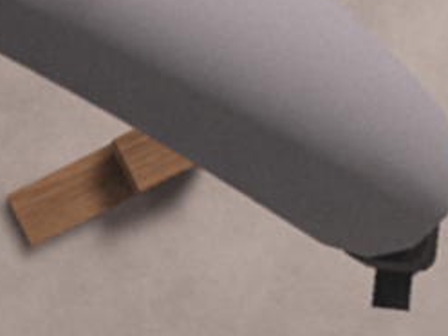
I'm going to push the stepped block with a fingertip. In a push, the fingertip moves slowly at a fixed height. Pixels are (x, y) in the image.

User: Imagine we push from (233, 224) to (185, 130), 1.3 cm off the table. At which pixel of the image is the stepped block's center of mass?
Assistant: (138, 161)

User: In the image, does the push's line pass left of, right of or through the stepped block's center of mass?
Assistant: Right of it

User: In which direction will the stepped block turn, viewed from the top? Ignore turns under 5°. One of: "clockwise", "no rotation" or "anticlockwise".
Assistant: anticlockwise
